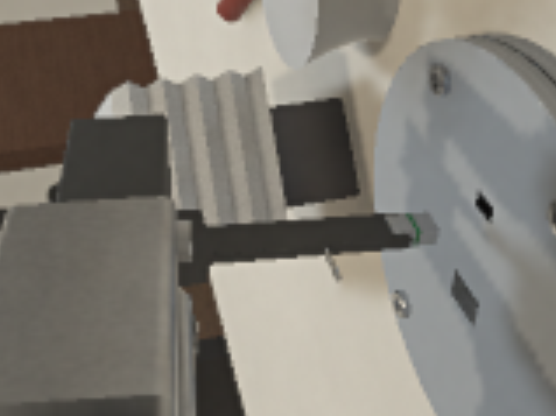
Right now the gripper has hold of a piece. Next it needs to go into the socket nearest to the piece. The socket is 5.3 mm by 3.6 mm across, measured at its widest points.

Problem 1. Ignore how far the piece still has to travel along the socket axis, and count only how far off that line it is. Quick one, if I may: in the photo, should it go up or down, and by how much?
Up, 2.0 mm
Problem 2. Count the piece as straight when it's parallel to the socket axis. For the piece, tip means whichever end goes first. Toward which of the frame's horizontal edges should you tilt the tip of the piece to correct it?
Toward the top edge
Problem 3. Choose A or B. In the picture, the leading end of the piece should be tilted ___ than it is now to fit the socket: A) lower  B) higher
B
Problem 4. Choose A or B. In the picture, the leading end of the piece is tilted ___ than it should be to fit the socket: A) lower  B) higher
A
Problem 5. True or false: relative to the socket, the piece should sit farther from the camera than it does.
False
